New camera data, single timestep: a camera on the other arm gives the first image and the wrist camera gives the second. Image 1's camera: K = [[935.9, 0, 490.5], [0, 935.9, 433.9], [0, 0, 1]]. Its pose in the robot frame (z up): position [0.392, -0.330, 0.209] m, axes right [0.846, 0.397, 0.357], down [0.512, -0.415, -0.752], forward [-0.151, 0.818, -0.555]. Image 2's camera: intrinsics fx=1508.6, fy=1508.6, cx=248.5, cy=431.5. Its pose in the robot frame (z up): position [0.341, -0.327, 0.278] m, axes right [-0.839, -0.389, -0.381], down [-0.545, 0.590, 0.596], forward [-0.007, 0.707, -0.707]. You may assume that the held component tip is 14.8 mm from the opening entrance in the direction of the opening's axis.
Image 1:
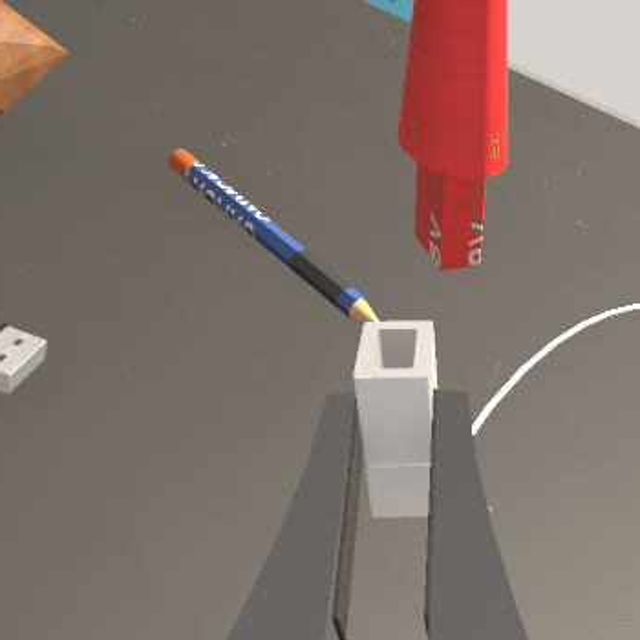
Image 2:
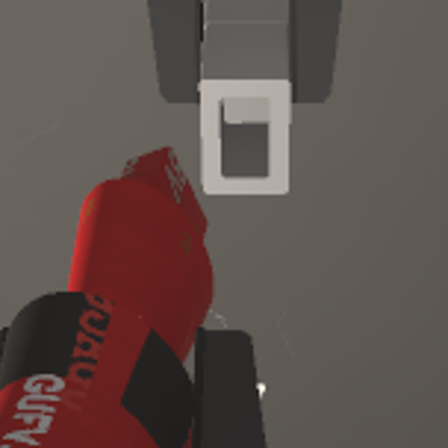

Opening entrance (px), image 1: (394, 348)
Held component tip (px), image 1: (446, 250)
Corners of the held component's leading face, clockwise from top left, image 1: (415, 235), (451, 231), (478, 265), (440, 270)
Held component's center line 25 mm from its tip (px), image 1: (458, 30)
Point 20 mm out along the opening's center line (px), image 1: (381, 203)
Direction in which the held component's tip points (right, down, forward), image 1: [-0.08, 0.78, 0.62]
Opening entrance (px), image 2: (245, 138)
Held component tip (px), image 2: (168, 191)
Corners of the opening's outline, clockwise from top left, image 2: (219, 97), (270, 96), (270, 177), (221, 178)
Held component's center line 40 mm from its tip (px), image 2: (91, 439)
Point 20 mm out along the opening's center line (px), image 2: (243, 236)
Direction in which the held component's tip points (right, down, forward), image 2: [0.11, -0.61, 0.79]
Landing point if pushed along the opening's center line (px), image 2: (174, 120)
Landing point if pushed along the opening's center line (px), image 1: (451, 355)

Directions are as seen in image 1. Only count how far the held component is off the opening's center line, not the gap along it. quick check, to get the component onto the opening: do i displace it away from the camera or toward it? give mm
away from the camera, 2.8 mm

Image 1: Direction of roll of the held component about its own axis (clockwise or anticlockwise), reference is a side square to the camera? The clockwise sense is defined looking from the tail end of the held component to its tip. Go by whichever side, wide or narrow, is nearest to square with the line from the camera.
Anticlockwise

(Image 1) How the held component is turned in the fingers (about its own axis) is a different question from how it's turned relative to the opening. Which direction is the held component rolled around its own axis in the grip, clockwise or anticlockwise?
Anticlockwise

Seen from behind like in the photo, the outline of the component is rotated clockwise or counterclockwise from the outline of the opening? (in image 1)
counterclockwise

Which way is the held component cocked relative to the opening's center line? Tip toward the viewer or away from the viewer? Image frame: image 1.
Away

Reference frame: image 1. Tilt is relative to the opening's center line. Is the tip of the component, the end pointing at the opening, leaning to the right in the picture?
No

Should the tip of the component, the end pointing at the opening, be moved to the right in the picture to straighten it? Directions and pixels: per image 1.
Yes

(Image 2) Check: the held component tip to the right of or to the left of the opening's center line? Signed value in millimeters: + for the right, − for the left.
-7.6
